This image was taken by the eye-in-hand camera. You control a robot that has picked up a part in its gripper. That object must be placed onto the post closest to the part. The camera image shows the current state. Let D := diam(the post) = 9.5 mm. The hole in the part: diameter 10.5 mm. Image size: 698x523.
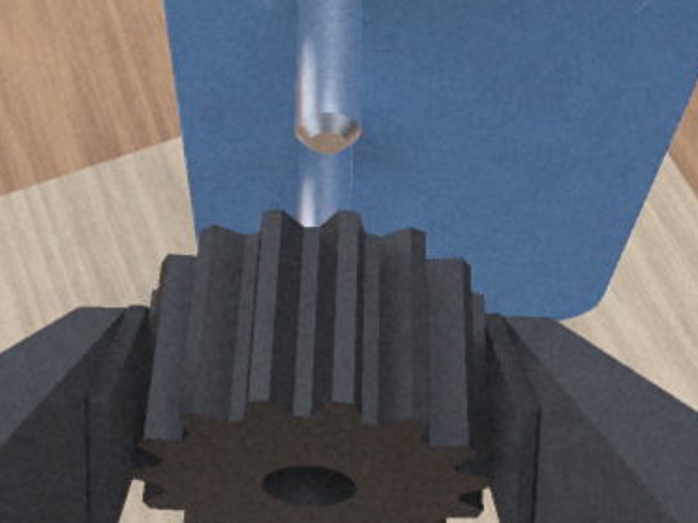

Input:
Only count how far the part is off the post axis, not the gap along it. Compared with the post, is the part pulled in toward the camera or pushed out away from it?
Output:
Pulled in
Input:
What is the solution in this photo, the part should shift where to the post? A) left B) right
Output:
B
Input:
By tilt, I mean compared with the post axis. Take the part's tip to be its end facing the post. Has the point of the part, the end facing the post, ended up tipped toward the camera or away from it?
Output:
Away from it
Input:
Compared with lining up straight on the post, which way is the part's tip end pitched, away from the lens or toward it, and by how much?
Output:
Away from the lens, 6°
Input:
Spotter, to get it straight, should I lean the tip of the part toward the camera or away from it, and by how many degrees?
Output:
Toward the camera, 6°
